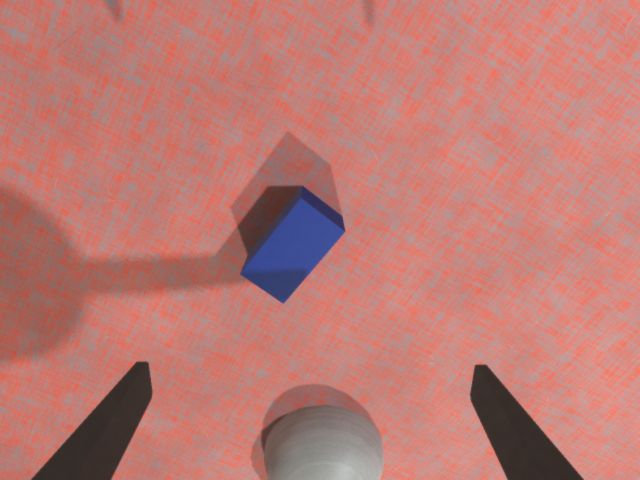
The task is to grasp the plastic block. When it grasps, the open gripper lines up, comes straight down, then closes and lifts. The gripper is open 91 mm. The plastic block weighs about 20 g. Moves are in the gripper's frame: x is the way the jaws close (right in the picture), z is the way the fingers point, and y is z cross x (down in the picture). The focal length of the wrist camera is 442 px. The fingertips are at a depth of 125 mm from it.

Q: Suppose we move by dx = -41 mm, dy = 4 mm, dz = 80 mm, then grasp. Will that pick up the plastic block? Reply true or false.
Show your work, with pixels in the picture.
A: Open fingertips: (121, 272) and (322, 274)
Their height above the table: 14 mm
Way in: clear.
The fingers overlap it by 9 mm from their tips.
They meet a corner or a slope.
That's too steep for friction to hold.
Answer: false

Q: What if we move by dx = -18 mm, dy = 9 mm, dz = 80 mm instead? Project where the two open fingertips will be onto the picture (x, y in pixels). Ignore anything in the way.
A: (176, 281) and (373, 284)

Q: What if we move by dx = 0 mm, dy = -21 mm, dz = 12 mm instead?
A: (158, 290) and (469, 293)

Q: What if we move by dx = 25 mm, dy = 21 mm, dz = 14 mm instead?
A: (248, 405) and (524, 407)

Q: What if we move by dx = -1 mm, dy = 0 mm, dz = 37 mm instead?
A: (184, 311) and (435, 314)

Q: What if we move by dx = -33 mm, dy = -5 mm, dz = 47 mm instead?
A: (105, 285) and (347, 288)

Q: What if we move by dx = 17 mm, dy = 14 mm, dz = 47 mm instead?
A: (240, 331) and (471, 334)

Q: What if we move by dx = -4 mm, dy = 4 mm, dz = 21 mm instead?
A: (160, 346) and (436, 348)
